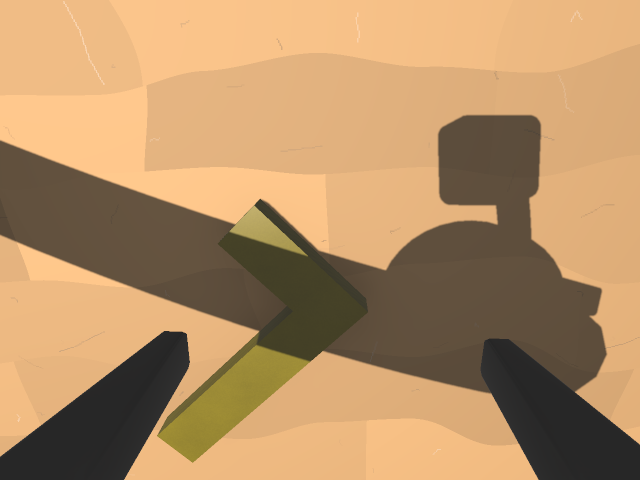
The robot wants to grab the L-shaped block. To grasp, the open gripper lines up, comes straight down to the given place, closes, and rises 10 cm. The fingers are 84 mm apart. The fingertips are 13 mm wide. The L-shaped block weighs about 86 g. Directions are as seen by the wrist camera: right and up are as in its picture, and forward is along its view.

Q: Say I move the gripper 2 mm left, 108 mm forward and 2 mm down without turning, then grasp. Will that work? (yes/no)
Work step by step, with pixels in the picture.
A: Open fingertips: (247, 299) and (399, 302)
Their height above the table: 10 mm
Way in: clear.
The fingers overlap it by 7 mm from their tips.
Width at the pads: 48 mm
Once gripped, the pads press on it about 20° from head-on.
Weight: about 86 g
Center of mass: (262, 341), 42 mm horizontally from the middle of where it's gripped
The pads can hold that.
Answer: yes

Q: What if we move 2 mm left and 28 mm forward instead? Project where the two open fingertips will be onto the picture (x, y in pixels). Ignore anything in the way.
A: (209, 327) and (445, 332)

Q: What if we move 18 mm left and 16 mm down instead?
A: (125, 404) and (417, 412)

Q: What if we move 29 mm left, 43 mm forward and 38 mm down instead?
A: (149, 415) and (363, 421)

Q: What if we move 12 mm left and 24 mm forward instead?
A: (175, 329) and (418, 335)

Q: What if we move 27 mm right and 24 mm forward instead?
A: (286, 329) and (531, 335)
